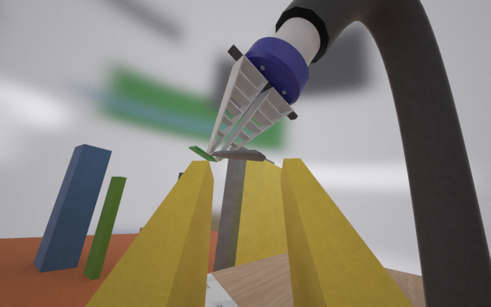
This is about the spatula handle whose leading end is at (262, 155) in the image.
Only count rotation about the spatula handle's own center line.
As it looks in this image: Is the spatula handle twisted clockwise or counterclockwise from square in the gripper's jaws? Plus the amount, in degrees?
counterclockwise, 4.3°
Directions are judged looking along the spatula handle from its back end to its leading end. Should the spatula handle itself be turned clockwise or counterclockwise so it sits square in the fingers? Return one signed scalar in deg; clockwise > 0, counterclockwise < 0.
-4.3
